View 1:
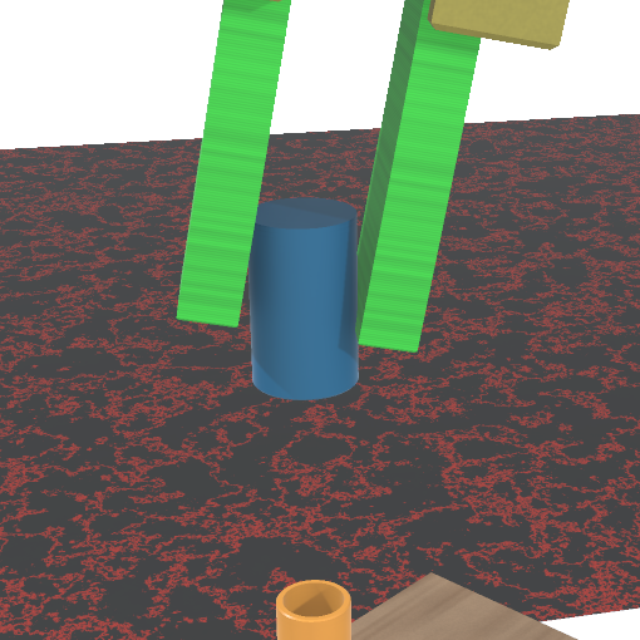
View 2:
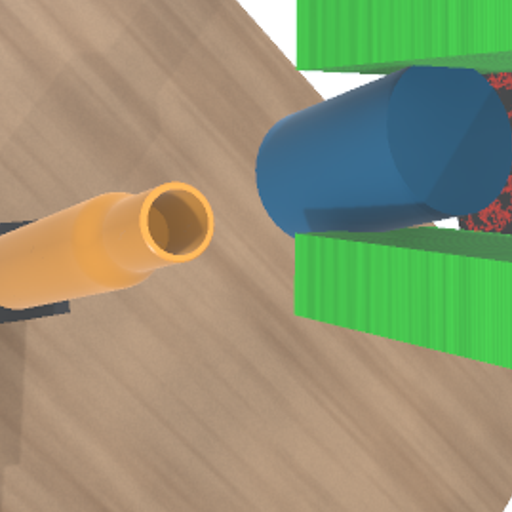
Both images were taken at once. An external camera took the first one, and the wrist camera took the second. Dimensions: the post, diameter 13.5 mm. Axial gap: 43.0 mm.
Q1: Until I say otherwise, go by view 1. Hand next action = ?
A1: It's lined up and straight, so guide it straight on.
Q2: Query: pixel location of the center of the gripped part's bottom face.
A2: [305, 379]
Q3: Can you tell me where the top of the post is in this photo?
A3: [313, 599]
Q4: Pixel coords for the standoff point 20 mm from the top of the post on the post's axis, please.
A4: [311, 500]
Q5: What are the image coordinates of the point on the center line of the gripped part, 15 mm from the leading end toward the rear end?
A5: [303, 295]
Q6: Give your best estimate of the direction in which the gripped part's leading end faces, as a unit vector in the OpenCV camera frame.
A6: [0.00, 0.94, 0.33]
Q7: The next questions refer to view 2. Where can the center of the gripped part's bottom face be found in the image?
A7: [313, 177]
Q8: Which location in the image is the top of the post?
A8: [178, 221]
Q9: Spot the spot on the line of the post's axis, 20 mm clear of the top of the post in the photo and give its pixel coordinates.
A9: [233, 205]
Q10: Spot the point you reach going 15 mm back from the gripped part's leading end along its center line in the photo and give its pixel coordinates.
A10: [378, 157]
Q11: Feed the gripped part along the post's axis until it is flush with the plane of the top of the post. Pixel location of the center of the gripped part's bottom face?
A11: [178, 219]
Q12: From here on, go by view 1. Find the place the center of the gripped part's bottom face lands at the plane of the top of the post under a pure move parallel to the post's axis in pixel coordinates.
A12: [310, 599]
